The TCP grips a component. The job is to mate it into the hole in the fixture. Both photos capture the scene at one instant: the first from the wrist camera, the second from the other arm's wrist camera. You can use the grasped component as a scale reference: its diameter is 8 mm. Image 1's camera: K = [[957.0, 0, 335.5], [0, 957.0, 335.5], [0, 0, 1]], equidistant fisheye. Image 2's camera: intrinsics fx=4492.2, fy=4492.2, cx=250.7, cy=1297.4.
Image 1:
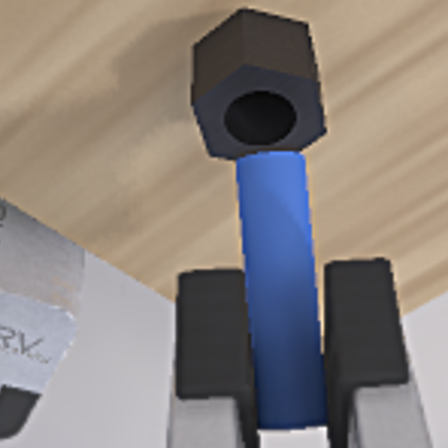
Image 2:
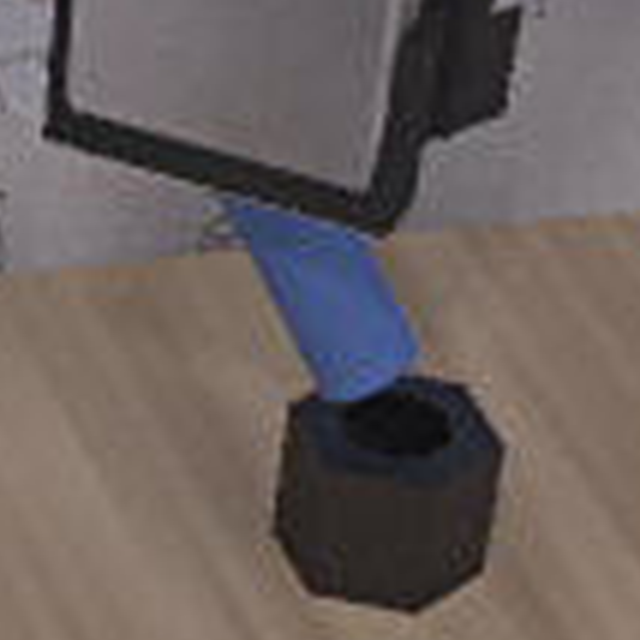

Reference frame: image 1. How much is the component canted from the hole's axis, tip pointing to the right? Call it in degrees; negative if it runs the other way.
-1
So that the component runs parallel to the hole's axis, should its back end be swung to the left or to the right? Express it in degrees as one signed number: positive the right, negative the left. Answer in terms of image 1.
-1
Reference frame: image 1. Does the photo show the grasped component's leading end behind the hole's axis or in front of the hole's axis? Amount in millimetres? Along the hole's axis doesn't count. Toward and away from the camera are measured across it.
2.5 mm behind
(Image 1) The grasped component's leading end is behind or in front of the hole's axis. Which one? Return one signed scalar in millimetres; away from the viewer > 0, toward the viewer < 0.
+2.5
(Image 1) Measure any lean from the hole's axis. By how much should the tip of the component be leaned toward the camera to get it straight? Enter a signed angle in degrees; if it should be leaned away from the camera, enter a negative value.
-34°
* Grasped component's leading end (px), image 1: (270, 160)
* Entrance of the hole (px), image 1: (260, 119)
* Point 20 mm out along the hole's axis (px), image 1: (268, 244)
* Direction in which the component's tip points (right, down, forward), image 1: [-0.09, -0.99, 0.04]
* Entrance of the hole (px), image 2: (396, 425)
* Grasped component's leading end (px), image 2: (369, 370)
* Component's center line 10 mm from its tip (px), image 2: (310, 255)
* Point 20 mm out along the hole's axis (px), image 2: (433, 192)
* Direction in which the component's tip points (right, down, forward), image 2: [0.44, 0.74, 0.51]
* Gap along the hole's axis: 4.5 mm
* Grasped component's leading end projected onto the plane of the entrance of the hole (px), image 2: (361, 421)
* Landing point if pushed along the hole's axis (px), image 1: (268, 134)
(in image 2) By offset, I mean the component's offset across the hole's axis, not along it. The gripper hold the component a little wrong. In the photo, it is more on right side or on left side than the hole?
Left side
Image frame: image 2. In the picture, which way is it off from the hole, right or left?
left
